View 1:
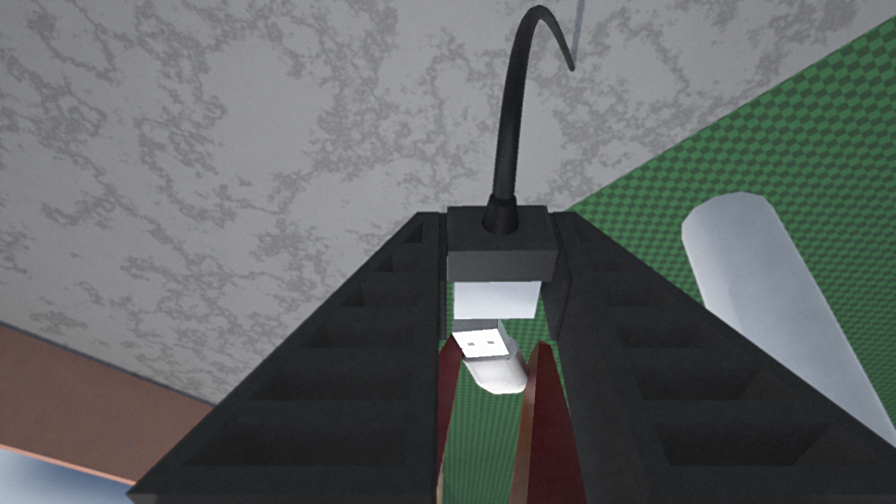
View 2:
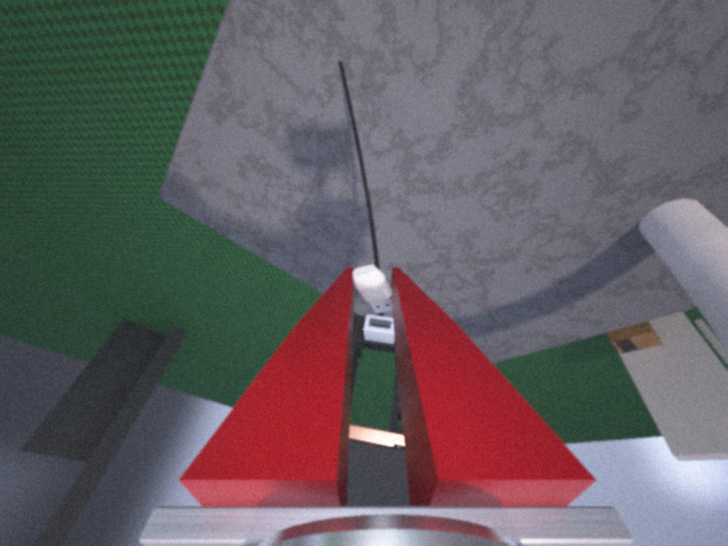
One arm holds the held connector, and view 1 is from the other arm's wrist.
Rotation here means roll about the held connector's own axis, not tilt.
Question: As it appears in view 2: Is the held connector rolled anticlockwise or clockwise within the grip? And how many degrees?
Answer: clockwise, 4°
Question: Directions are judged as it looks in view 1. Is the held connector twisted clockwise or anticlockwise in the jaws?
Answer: anticlockwise
